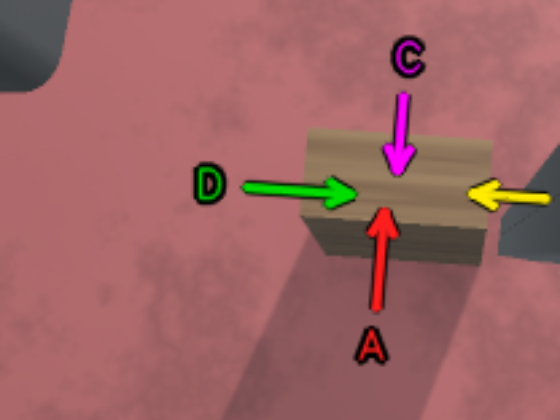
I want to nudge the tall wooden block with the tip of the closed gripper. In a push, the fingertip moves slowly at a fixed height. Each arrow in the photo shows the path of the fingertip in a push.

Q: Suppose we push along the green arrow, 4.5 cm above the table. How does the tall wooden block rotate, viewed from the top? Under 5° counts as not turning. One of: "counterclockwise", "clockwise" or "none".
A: none
